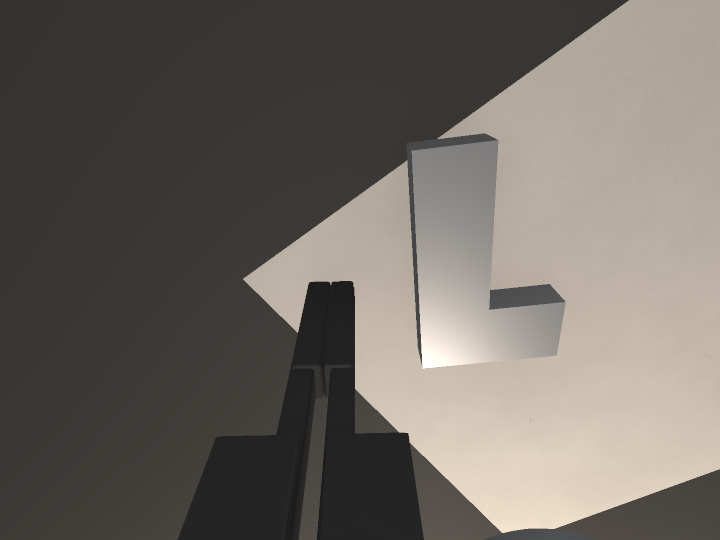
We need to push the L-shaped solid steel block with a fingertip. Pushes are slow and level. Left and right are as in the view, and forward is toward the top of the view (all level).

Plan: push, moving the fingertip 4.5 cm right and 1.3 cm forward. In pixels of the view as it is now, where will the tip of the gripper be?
(459, 263)

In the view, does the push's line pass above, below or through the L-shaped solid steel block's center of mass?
Above it

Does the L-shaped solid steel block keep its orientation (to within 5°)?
No
